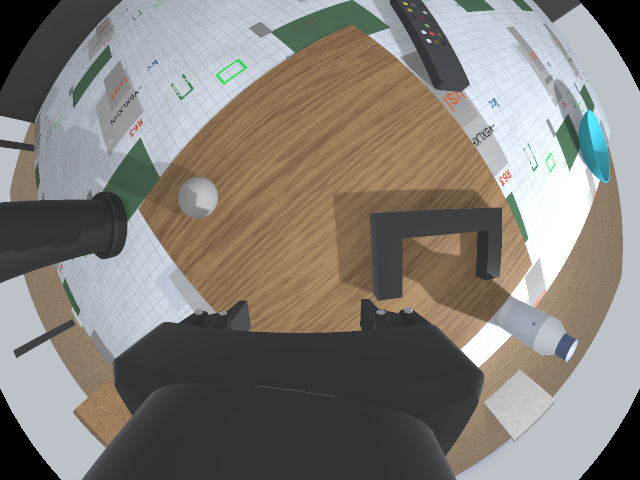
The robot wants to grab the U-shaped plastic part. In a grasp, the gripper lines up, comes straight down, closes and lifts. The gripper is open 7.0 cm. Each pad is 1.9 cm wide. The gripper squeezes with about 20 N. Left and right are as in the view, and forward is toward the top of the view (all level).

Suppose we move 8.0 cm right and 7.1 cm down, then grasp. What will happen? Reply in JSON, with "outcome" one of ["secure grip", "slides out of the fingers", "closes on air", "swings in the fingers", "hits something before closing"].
{"outcome": "secure grip"}
